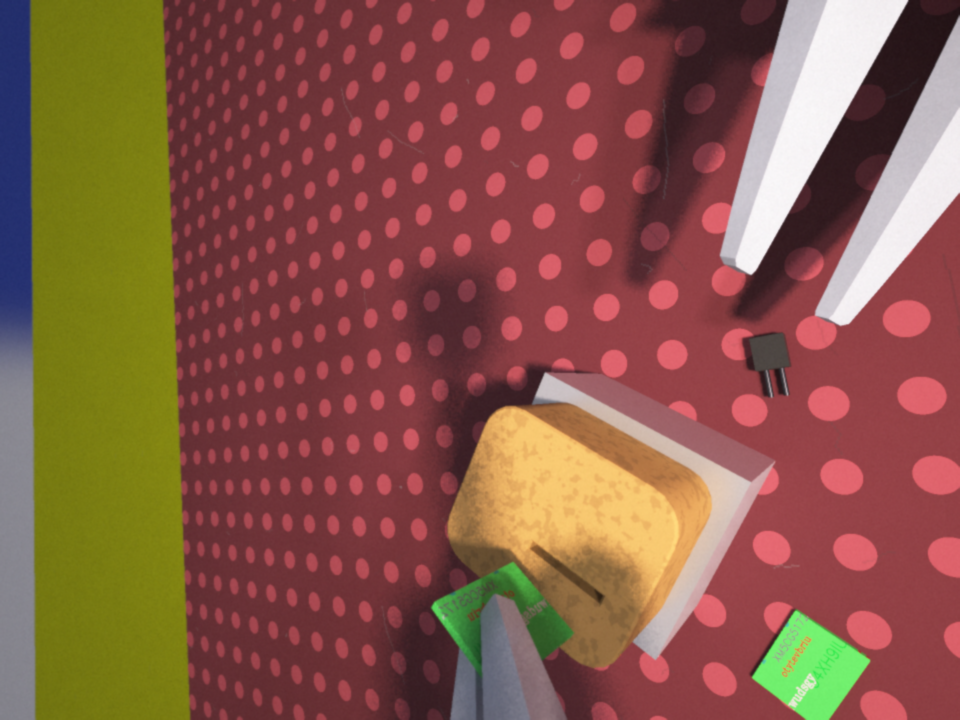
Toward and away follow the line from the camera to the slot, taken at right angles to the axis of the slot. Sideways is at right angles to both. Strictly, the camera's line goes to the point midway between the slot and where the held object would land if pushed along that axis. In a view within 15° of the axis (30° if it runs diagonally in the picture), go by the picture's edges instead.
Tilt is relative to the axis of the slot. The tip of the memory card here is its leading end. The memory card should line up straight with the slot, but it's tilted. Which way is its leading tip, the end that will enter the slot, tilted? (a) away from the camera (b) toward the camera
b
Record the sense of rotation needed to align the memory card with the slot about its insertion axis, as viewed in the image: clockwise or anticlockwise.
anticlockwise
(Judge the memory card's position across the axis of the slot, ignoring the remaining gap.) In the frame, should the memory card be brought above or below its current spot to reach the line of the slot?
Above
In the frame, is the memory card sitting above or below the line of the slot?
Below
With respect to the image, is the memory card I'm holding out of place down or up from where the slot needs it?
down
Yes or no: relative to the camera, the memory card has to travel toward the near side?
Yes
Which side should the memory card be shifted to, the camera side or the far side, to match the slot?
The camera side, 5.3 mm.
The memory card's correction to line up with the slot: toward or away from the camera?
Toward
